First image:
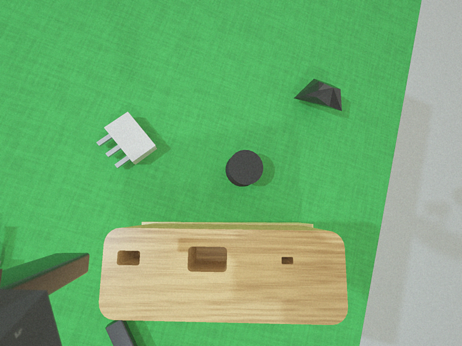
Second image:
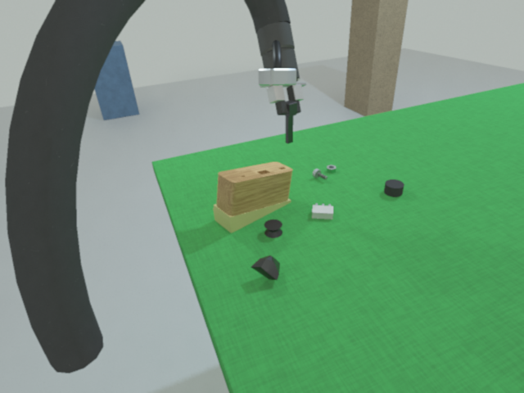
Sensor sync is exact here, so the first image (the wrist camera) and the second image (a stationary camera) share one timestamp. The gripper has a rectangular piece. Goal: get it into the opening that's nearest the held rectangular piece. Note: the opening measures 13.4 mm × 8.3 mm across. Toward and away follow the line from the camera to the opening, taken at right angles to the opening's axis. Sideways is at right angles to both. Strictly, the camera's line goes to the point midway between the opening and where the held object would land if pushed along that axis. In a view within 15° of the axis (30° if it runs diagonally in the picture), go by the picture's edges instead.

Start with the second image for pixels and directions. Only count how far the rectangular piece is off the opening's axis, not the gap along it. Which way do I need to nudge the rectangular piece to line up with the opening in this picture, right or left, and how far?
Left, 6 mm
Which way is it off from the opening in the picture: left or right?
Right
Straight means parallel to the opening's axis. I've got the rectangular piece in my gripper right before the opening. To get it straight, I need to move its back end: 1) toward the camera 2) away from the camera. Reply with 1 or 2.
2
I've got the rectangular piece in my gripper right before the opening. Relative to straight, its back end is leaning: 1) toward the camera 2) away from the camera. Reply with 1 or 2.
1
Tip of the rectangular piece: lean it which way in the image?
Left
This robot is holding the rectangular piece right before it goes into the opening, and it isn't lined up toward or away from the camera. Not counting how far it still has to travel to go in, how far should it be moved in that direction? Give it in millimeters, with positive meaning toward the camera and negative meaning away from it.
-4 mm
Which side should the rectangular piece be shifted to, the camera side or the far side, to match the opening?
The far side, 4 mm.
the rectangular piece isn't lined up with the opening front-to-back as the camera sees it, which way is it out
forward, toward the camera
